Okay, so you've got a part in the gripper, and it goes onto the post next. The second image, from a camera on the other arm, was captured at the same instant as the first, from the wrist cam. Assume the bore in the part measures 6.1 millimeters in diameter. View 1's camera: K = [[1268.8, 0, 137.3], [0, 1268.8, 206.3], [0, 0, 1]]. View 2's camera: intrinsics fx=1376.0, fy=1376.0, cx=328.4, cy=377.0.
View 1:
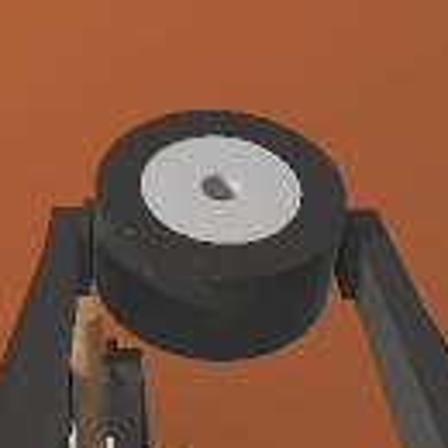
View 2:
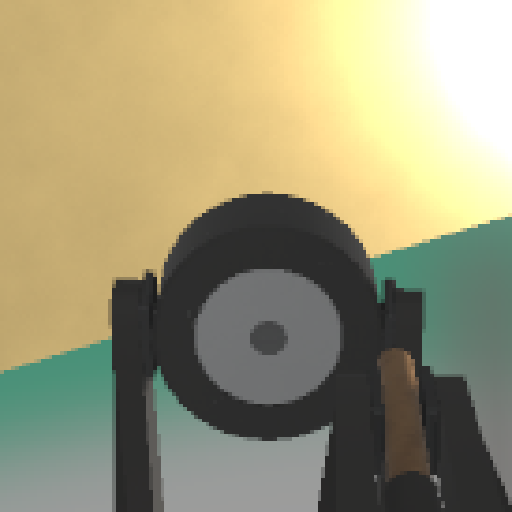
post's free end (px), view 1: x=85, y=308
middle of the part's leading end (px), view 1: x=210, y=274
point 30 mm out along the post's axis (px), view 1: x=79, y=177
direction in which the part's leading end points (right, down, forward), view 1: [-0.05, 0.74, 0.68]
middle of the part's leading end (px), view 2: x=268, y=338
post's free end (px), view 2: x=395, y=365
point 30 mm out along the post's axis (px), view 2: x=387, y=304
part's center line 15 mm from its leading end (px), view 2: x=268, y=305
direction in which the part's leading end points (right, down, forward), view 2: [0.04, 0.41, -0.91]
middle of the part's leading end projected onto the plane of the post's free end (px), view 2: x=266, y=355
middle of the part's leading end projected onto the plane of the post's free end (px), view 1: x=208, y=305

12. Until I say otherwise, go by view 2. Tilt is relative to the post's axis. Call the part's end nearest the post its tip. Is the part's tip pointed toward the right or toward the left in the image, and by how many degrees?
Toward the right, 2°

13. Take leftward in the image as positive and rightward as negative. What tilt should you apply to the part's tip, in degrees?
2°

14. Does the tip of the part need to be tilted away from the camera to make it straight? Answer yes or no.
no

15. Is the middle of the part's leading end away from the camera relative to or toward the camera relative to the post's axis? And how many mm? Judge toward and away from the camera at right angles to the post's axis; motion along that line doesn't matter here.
toward, 2 mm

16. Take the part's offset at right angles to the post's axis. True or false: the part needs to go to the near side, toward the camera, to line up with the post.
False
